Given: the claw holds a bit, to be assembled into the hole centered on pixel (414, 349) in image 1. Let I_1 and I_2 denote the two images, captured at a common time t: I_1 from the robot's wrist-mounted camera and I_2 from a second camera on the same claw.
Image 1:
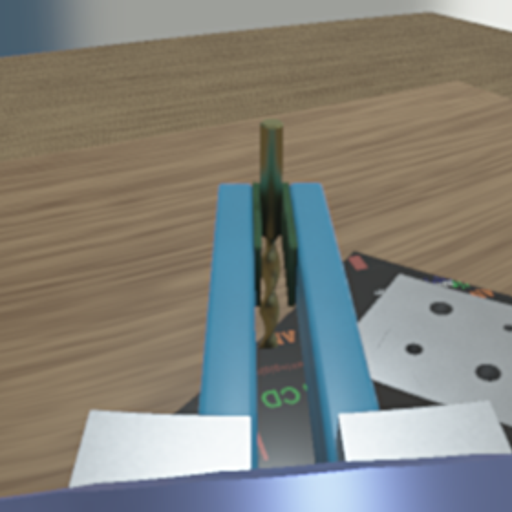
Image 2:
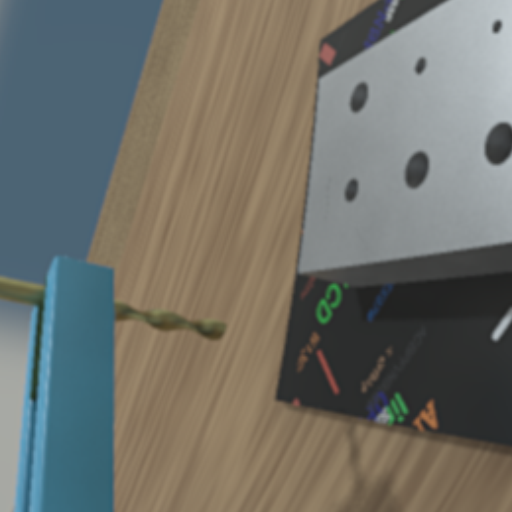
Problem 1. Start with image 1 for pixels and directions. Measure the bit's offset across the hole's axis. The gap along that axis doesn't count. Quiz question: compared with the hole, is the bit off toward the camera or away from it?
Toward it
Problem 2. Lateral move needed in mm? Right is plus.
35.8 mm
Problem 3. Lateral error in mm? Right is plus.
-35.8 mm
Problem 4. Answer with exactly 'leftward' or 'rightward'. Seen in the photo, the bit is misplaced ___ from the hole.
leftward
